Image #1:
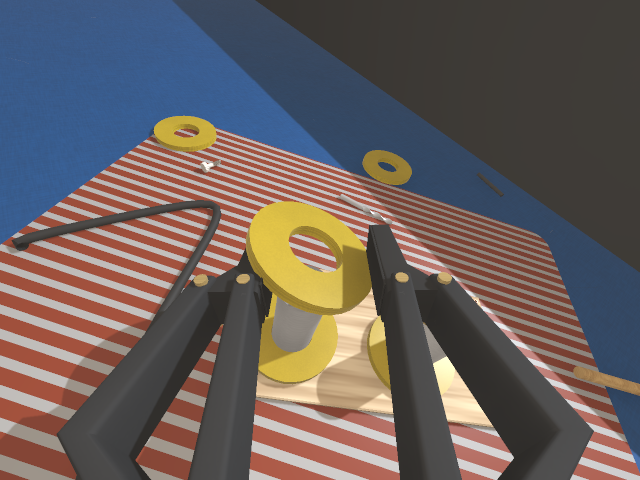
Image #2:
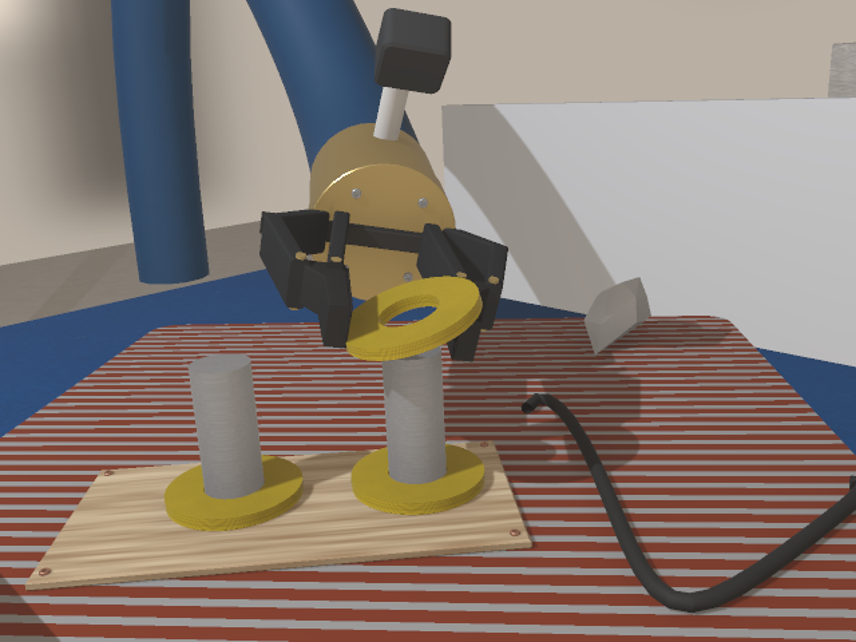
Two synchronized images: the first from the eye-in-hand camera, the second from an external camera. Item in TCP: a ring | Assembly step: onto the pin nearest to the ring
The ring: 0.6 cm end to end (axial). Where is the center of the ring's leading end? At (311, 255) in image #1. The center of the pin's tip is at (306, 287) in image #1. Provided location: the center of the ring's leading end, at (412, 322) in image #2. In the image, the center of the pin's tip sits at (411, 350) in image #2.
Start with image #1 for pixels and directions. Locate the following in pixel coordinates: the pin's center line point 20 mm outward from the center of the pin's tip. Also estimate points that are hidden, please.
(313, 263)
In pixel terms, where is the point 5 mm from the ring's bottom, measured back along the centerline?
(316, 248)
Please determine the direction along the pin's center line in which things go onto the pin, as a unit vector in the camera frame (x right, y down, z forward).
[-0.20, 0.61, 0.77]
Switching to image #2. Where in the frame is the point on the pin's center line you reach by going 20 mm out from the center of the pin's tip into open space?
(408, 305)
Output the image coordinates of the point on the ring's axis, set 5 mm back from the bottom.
(409, 311)
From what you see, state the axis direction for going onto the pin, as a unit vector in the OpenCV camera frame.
[0.04, 0.96, 0.28]
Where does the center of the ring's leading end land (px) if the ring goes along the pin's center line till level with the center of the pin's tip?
(414, 355)
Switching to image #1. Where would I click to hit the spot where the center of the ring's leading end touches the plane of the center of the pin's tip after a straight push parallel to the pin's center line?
(306, 273)
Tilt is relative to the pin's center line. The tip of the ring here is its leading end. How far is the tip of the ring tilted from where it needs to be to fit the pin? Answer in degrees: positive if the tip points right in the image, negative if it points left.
-14°
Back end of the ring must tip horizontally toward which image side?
Left
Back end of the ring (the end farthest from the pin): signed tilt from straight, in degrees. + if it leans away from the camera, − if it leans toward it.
10°
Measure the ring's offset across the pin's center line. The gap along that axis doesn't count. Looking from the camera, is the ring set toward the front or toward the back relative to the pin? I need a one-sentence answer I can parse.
It is set toward the back.
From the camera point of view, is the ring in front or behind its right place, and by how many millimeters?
Behind, 7.7 mm
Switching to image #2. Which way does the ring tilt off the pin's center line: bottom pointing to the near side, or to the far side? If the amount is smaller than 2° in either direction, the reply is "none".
Far side
